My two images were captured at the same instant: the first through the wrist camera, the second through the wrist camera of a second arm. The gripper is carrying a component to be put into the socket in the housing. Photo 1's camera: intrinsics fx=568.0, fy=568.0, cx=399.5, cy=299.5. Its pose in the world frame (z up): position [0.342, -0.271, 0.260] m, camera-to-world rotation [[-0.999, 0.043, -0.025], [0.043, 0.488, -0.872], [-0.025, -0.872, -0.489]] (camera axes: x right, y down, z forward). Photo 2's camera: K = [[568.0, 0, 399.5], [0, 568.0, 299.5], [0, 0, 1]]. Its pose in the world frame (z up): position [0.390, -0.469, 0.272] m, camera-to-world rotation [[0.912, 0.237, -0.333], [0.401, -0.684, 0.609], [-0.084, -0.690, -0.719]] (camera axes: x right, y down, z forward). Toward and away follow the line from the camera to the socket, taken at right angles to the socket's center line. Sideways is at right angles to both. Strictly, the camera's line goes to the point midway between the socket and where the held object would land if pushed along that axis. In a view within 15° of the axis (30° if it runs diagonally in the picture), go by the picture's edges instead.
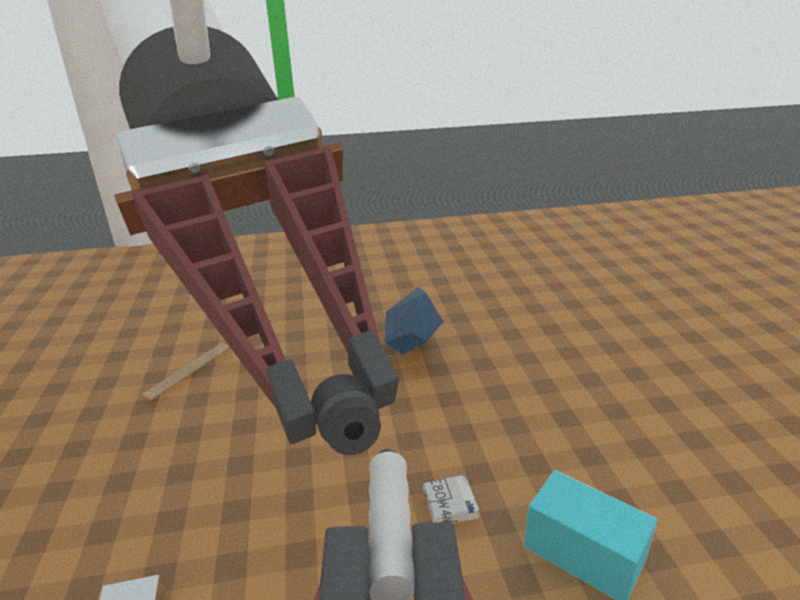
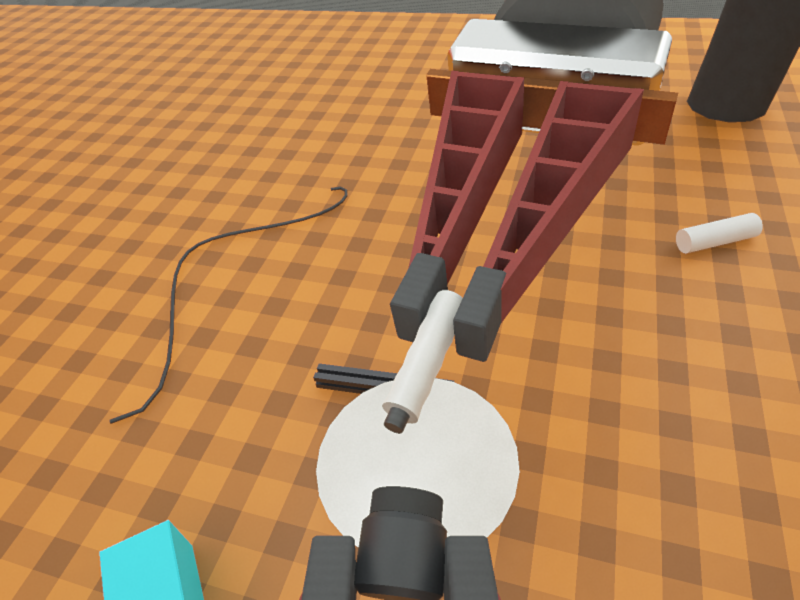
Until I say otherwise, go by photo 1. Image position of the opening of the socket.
(354,430)
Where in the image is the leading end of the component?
(387,456)
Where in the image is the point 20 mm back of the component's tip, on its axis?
(389,504)
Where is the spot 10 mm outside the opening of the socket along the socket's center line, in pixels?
(361,446)
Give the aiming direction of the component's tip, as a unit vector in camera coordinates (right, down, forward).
[-0.04, -0.40, 0.92]
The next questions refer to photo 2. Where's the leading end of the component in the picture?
(392,428)
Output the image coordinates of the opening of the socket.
(407,495)
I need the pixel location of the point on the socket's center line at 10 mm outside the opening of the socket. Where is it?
(411,457)
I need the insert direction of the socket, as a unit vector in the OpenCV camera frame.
[-0.12, 0.85, -0.52]
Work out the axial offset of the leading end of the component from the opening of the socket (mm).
18
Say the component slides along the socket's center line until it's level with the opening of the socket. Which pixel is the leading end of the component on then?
(384,493)
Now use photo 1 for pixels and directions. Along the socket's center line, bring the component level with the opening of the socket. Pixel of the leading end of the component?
(372,428)
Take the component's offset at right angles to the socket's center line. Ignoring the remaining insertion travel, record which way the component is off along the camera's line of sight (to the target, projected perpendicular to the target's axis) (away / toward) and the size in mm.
Away, 3 mm
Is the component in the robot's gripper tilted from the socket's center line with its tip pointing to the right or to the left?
right
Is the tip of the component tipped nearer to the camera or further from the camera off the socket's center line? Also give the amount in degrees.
1° nearer
